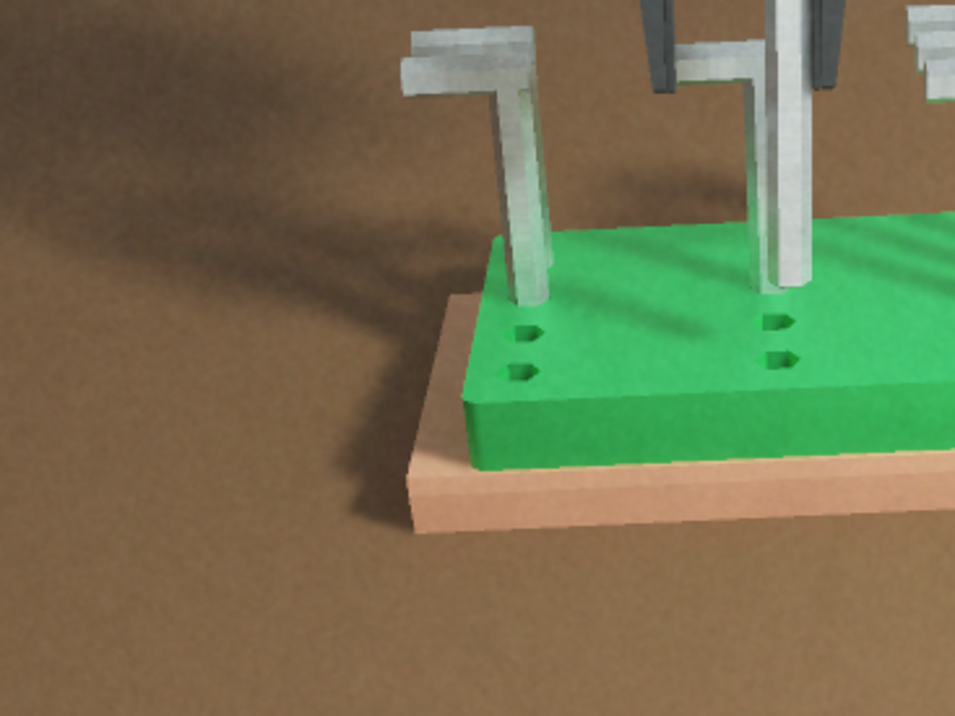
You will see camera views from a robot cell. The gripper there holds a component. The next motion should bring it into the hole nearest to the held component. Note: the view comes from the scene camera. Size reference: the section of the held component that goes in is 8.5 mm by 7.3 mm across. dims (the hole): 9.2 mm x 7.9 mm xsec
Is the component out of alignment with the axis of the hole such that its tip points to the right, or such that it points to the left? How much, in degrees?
1 deg left
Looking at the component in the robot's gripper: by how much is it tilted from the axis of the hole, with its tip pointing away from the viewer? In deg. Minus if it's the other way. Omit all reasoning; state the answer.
-5
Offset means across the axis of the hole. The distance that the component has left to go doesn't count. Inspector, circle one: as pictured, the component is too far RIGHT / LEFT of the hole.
Right
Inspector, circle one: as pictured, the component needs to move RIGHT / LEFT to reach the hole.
Left
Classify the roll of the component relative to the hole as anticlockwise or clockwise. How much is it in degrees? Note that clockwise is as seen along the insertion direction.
Unclear from this view: probably between 3 deg clockwise and 25 deg anticlockwise. I'd look again from closer, or from another side.
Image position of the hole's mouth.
(778, 360)
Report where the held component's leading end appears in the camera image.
(789, 282)
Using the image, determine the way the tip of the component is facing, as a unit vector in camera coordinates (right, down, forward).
[0.02, 0.91, 0.40]
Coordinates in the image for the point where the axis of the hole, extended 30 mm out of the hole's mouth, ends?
(773, 216)
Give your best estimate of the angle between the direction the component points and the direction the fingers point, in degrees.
0
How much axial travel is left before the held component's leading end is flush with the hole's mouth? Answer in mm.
16.1 mm
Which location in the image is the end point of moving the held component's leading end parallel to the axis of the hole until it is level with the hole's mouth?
(791, 358)
